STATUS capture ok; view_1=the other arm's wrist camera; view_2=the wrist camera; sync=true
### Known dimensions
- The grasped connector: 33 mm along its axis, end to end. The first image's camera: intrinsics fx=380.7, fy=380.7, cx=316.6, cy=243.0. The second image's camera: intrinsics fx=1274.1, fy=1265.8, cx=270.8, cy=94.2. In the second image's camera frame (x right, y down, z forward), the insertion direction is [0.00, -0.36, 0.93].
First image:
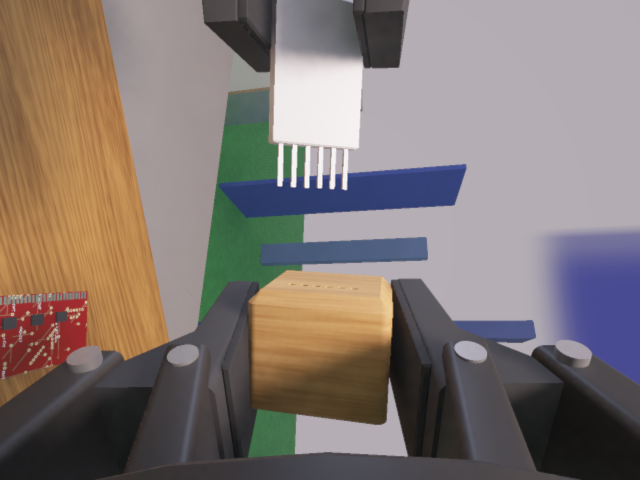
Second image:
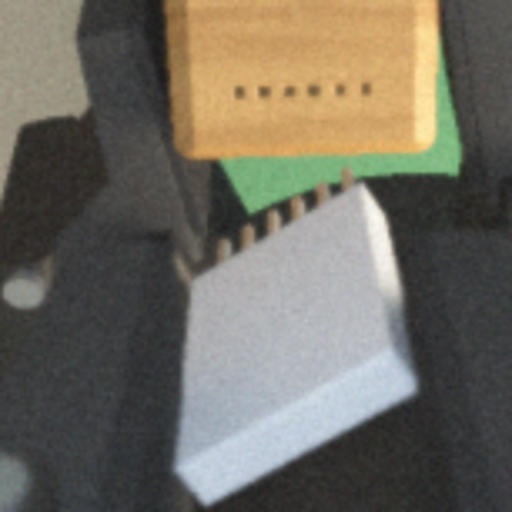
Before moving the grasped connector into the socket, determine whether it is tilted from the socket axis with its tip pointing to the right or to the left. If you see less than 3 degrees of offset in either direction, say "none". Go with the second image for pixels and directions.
none
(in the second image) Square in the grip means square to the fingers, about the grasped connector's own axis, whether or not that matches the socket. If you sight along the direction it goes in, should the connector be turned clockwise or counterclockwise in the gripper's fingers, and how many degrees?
Clockwise, 31 degrees
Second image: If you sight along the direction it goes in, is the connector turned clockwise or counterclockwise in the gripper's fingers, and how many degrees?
Counterclockwise, 31 degrees
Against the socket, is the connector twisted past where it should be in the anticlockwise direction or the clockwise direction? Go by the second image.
anticlockwise
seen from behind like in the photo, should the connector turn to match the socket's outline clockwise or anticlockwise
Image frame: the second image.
clockwise
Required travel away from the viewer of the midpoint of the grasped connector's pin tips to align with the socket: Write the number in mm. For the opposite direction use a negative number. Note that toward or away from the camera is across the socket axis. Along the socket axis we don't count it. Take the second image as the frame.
-3.4
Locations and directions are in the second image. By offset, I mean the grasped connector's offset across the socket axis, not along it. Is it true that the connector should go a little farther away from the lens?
No
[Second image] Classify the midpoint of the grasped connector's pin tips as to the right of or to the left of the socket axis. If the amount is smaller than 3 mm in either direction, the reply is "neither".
neither
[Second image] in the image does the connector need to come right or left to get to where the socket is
right
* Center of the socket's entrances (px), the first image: (323, 286)
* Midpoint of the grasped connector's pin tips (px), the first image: (312, 187)
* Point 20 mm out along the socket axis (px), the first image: (326, 185)
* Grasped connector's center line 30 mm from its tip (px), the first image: (319, 16)
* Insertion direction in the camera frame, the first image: [-0.03, 0.99, 0.13]
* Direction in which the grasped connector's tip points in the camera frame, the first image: [-0.04, 0.99, 0.12]
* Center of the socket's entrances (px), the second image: (301, 91)
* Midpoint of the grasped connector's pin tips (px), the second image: (285, 207)
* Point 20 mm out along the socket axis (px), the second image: (306, 173)
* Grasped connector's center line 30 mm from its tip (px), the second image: (295, 405)
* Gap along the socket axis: 19.4 mm
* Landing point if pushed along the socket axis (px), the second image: (283, 123)
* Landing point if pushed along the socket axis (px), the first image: (310, 289)
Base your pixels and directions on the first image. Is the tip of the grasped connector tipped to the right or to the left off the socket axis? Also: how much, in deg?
Left, 1 degree
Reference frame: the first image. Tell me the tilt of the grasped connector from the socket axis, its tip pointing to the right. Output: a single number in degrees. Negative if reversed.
-1
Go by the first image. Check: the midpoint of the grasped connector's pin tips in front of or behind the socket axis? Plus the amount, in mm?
In front, 3.1 mm
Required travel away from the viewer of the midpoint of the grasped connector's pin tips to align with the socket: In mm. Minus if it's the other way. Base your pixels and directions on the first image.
+3.1
